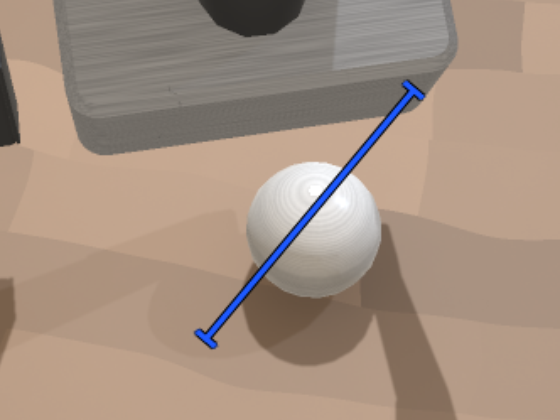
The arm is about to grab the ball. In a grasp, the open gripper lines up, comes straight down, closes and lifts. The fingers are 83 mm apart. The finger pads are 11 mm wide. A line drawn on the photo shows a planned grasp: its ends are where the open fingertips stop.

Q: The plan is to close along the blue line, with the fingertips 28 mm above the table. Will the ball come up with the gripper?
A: No.
